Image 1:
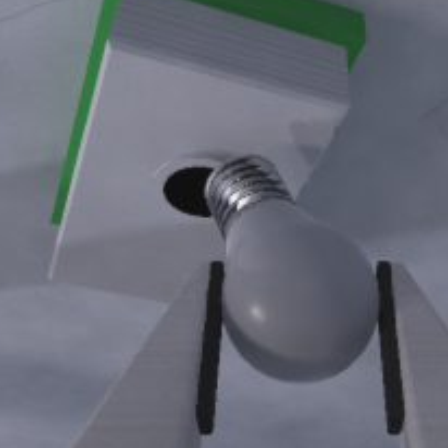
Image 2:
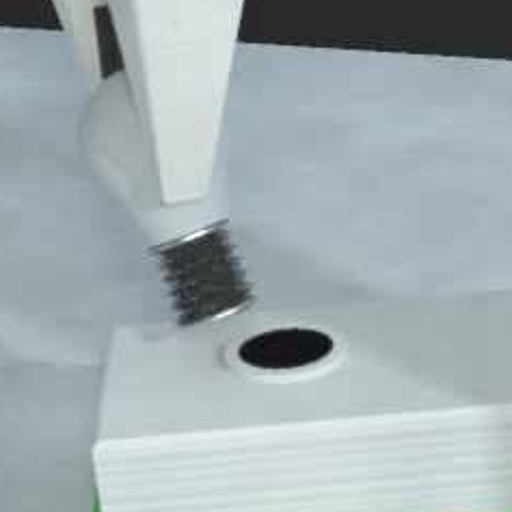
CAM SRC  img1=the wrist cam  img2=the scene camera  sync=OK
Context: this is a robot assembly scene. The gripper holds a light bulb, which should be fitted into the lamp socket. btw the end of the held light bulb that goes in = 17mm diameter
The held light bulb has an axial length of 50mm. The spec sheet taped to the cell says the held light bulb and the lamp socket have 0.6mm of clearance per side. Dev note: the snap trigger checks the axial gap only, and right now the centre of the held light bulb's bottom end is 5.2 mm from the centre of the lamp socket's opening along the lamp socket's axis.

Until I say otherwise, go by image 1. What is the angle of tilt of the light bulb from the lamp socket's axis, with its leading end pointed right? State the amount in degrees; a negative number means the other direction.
-20
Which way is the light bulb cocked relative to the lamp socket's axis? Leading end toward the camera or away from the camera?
Away
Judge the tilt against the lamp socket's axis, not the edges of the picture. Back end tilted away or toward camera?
toward
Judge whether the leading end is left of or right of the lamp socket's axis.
Right
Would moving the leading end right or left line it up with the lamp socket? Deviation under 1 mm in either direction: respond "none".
Left
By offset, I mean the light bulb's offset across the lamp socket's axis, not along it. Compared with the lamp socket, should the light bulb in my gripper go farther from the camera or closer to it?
It should go farther from the camera.
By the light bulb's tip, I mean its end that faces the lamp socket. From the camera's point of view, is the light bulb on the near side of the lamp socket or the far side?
The near side.
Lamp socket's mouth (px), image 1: [202, 192]
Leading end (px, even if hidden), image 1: [240, 183]
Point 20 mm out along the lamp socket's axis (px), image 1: [193, 264]
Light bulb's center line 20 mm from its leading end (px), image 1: [271, 243]
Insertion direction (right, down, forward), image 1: [0.00, -0.68, 0.74]
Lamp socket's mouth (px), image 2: [285, 348]
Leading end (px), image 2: [219, 316]
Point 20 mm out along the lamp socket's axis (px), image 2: [275, 249]
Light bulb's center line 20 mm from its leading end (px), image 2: [181, 217]
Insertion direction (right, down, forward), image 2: [0.09, 0.91, 0.40]
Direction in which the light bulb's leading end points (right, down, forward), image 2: [0.36, 0.93, 0.09]
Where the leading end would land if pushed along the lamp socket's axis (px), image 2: [222, 341]
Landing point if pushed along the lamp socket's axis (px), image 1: [241, 165]
